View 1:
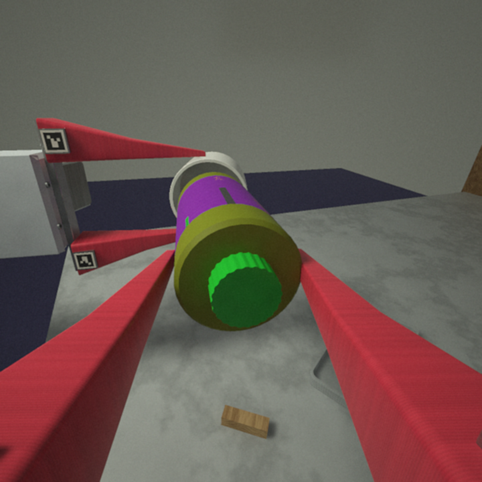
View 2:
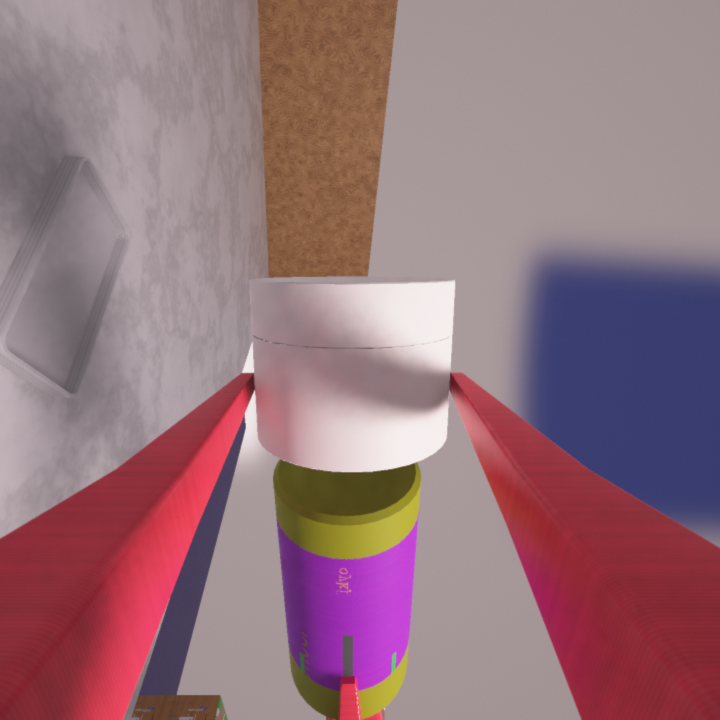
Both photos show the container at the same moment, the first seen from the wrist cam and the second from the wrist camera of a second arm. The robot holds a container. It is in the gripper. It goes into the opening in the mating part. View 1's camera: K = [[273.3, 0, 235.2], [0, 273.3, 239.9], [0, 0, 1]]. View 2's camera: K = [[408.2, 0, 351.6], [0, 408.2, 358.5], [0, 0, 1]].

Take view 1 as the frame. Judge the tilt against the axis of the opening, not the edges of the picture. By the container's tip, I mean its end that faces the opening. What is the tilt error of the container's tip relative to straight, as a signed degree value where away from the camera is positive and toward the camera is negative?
+3°

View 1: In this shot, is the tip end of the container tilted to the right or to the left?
It's tilted to the left.

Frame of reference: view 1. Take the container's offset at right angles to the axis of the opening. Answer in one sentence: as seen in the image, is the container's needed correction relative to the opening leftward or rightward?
Its needed correction is leftward.

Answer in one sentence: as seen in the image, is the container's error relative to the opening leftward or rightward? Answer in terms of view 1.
Its error is rightward.

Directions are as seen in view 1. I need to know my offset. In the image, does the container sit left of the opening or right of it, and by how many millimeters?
Right of it, 5 mm
